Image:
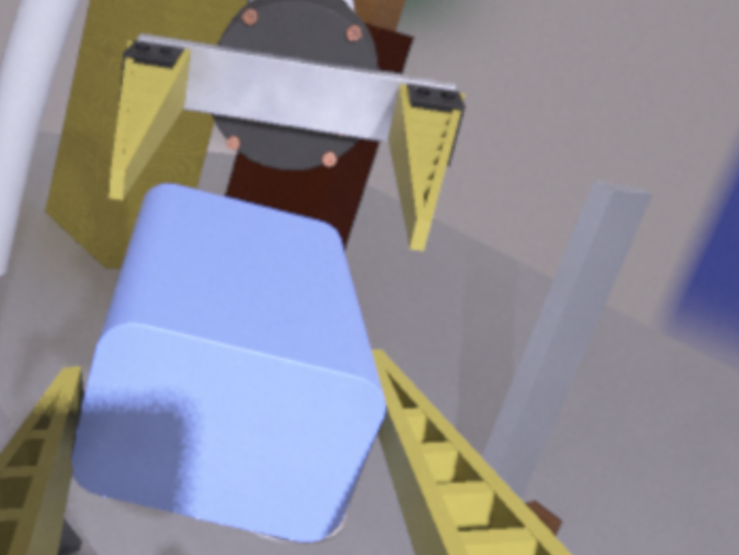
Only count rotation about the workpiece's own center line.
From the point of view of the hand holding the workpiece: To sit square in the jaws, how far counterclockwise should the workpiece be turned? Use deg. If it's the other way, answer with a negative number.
17.6
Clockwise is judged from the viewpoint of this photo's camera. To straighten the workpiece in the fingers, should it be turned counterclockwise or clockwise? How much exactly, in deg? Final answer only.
17.6° counterclockwise
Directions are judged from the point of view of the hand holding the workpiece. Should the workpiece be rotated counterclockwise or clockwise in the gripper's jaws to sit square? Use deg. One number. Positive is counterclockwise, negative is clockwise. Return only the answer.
17.6
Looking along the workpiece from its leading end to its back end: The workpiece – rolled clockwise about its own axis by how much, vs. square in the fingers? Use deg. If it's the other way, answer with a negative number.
-17.6
